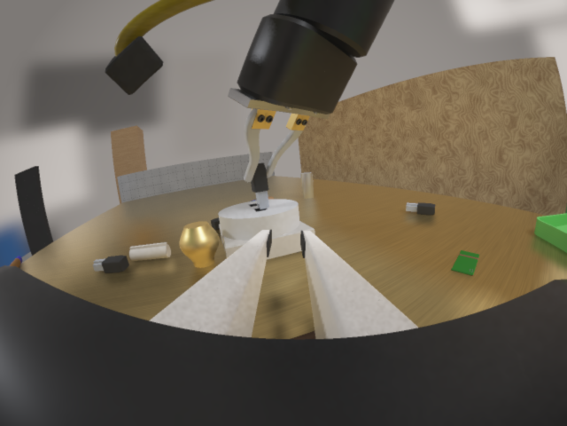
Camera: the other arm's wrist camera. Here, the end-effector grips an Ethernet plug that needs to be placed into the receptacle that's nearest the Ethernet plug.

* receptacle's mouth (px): (259, 209)
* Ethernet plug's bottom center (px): (262, 207)
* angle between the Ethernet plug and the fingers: 39.6°
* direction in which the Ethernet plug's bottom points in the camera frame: [0.13, 0.97, 0.20]
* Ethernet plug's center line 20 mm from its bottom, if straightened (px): (259, 185)
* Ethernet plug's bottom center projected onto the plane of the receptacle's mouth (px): (262, 208)
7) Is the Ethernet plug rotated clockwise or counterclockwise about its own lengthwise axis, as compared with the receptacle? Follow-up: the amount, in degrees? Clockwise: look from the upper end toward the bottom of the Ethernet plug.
Unclear from this view: somewhere between 26.0° clockwise and 10.0° counterclockwise. A closer look or another angle would help.
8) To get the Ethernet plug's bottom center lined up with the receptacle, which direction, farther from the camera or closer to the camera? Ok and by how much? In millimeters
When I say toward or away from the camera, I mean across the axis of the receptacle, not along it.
Hard to tell from this view: probably between 9 mm closer and 8 mm farther. I'd look again from closer, or from another side.
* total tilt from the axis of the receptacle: 2.8°
